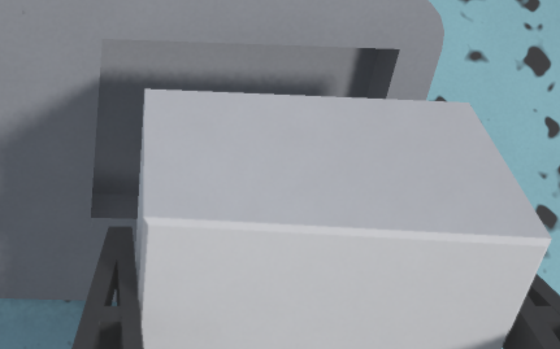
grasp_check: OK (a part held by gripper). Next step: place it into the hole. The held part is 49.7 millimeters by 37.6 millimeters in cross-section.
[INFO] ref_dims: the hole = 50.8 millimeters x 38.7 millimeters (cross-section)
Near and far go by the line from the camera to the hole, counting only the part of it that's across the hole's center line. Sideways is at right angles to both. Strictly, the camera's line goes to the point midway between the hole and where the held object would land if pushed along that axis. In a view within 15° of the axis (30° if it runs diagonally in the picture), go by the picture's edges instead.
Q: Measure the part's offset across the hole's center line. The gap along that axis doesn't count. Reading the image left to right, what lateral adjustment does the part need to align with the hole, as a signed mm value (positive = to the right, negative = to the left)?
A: -6 mm

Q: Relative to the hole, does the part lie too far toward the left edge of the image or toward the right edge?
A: It lies too far toward the right edge.

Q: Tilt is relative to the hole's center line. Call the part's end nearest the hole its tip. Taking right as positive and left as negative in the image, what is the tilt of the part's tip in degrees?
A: 5°

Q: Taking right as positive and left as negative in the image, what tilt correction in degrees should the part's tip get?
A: -5°

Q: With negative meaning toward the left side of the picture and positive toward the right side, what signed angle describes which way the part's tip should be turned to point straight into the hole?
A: -5°

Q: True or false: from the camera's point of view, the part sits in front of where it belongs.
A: False

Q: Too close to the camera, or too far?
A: Too far.

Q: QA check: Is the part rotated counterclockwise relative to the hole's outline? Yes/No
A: Yes

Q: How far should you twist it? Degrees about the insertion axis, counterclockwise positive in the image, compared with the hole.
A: -2
